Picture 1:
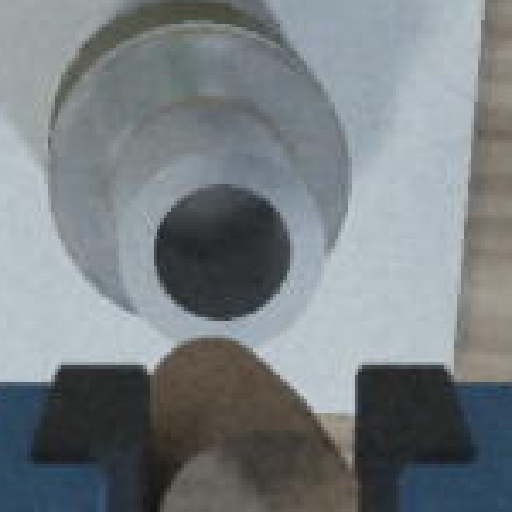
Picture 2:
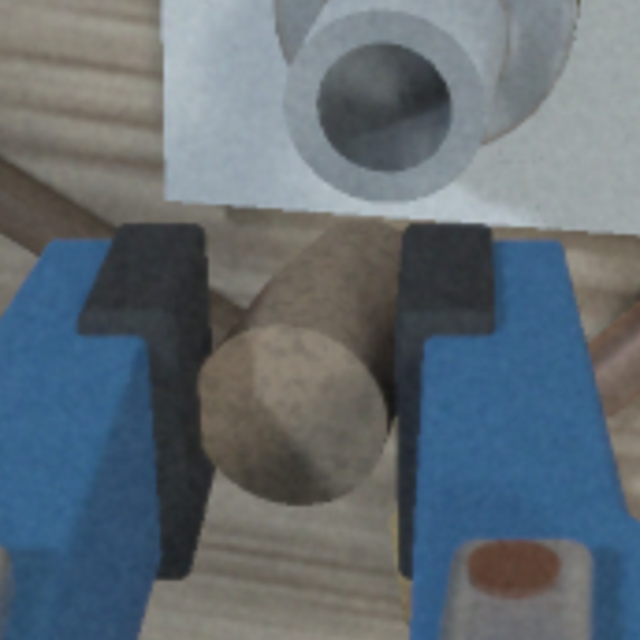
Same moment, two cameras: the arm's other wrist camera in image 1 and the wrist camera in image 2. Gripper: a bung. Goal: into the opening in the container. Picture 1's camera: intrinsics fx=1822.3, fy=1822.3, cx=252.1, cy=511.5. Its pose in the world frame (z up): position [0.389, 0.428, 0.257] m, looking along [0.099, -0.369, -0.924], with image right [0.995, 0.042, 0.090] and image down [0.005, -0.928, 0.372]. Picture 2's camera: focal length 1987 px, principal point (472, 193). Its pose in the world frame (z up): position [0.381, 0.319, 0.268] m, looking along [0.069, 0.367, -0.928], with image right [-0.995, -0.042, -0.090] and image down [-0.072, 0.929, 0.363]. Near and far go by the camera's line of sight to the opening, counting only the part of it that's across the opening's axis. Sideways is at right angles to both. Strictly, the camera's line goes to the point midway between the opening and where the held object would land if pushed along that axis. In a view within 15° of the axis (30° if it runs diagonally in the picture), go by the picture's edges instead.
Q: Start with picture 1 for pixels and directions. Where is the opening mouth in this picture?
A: (222, 253)
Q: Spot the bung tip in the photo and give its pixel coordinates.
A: (209, 397)
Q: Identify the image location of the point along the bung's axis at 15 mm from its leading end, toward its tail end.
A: (238, 468)
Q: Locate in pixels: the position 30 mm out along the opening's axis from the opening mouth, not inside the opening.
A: (249, 339)
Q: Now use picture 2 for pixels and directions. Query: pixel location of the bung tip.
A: (366, 275)
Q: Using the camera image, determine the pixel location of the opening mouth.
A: (384, 108)
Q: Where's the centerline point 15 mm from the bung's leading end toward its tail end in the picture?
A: (324, 353)
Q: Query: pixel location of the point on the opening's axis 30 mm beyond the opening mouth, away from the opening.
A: (338, 220)
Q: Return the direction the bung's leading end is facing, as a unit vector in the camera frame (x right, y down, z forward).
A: [0.16, -0.34, 0.93]
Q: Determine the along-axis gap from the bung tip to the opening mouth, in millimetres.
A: 43
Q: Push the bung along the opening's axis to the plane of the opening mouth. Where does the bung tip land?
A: (426, 103)
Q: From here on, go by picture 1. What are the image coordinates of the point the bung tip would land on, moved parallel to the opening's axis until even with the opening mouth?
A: (179, 260)
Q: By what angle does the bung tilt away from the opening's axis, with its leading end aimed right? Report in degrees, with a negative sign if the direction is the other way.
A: -4
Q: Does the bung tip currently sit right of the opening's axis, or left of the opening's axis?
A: left
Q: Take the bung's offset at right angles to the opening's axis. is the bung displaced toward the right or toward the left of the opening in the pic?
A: toward the left
